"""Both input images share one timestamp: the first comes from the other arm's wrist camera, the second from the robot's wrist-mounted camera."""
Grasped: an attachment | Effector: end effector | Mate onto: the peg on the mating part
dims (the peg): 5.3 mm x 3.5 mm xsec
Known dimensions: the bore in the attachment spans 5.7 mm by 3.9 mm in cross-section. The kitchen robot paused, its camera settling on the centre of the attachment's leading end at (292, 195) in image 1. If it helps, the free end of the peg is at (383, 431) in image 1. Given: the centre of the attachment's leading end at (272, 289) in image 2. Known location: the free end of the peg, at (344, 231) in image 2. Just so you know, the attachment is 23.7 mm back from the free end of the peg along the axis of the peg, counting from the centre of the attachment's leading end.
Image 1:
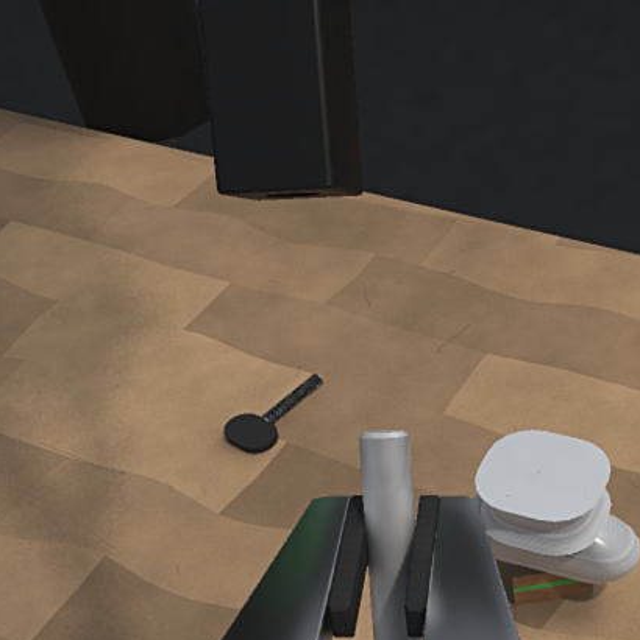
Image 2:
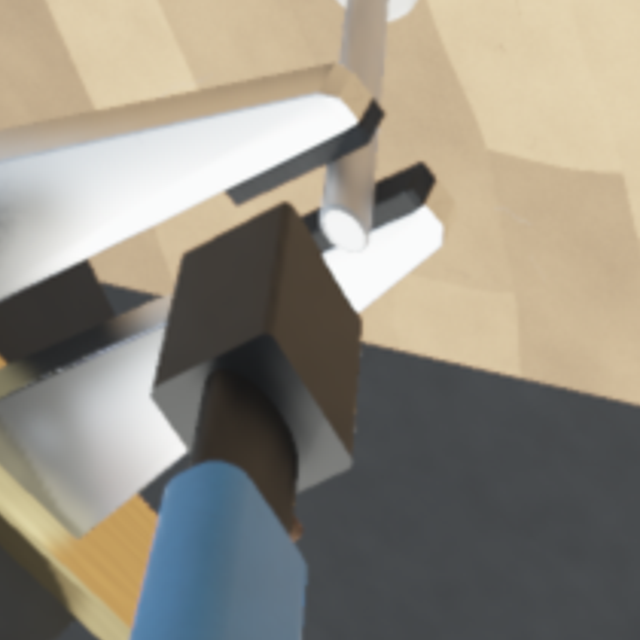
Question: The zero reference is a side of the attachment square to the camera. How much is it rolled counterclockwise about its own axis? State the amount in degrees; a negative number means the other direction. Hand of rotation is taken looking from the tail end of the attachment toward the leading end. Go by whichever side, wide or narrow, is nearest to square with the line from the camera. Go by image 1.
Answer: -21

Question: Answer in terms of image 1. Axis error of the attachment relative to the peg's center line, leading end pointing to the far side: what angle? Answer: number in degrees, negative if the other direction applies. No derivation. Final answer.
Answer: 0

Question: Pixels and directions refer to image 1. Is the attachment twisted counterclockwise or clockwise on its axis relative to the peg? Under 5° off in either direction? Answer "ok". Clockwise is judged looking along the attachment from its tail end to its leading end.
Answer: Clockwise

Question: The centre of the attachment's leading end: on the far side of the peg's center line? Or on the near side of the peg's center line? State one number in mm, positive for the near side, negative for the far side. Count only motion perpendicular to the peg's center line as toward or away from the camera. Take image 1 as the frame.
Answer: -1.4
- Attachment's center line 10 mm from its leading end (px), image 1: (283, 86)
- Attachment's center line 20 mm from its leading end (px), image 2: (253, 418)
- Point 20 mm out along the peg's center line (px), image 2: (333, 338)
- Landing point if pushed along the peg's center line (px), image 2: (291, 164)
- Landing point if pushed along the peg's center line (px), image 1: (312, 433)
